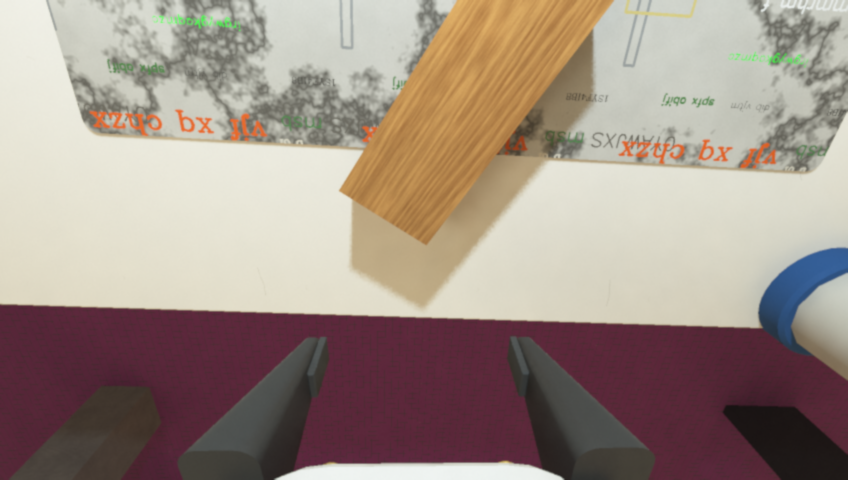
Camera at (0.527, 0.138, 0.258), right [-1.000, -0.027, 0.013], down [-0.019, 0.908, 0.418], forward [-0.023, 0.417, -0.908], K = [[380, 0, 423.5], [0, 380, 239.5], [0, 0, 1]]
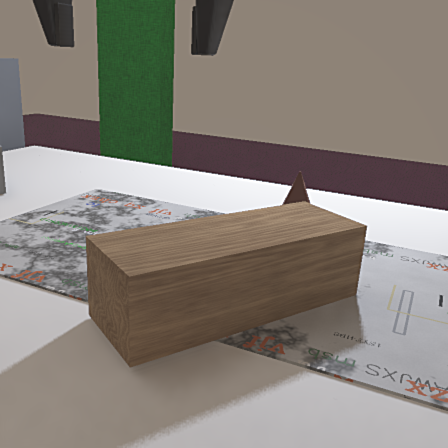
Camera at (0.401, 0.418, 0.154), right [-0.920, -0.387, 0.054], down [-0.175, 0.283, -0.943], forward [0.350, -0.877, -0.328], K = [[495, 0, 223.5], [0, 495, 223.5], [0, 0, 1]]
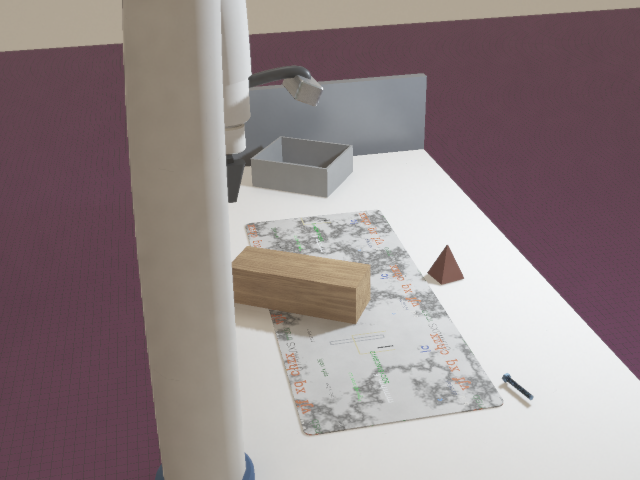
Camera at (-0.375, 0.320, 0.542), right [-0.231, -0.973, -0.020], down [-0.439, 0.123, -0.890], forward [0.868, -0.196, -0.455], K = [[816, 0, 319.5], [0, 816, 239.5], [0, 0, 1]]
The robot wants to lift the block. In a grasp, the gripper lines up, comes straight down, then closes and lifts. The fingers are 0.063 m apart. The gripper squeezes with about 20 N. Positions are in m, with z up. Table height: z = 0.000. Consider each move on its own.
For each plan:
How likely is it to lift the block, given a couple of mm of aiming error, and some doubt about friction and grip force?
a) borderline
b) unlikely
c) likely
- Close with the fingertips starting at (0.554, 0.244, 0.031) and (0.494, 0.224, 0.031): b
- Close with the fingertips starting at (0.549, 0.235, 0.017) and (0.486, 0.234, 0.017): b
